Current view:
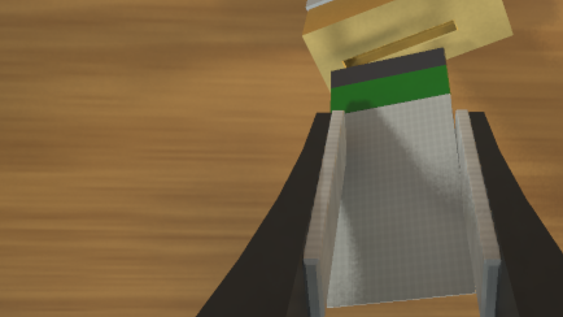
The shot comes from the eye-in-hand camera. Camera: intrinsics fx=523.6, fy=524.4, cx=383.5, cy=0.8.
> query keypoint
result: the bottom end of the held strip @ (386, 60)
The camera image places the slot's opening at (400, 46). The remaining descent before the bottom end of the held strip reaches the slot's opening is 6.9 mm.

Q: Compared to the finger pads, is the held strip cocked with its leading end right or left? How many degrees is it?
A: 3° left

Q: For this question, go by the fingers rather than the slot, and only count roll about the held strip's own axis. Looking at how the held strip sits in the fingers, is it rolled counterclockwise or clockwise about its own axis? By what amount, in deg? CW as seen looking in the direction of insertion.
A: 17° counterclockwise

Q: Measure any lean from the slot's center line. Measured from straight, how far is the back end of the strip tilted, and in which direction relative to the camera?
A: 31°, away from the camera

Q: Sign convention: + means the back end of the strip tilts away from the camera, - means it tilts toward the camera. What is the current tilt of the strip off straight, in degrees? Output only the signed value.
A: +31

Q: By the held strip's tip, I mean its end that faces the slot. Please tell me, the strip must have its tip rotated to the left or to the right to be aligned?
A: To the left.

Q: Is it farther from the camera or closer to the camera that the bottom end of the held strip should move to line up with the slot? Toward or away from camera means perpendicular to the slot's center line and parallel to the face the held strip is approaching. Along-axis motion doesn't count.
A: Farther

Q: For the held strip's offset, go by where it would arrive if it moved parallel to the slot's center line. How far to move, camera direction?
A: 0.6 mm away from the camera.

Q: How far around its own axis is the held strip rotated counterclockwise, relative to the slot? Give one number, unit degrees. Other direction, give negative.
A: -1

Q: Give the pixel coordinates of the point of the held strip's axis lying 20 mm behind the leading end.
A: (391, 157)

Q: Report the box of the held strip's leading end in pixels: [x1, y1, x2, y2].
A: [331, 47, 444, 73]

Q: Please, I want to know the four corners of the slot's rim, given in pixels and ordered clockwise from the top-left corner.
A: (343, 61), (453, 20), (457, 30), (347, 71)

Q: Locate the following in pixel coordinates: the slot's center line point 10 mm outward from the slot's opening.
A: (403, 68)

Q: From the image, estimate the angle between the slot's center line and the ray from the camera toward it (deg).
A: 27

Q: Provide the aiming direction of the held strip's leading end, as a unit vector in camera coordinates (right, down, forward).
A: [-0.04, -0.80, 0.60]

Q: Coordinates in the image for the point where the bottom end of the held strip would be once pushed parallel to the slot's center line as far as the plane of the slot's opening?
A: (385, 45)

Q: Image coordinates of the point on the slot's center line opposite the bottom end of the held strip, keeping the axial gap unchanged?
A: (402, 61)
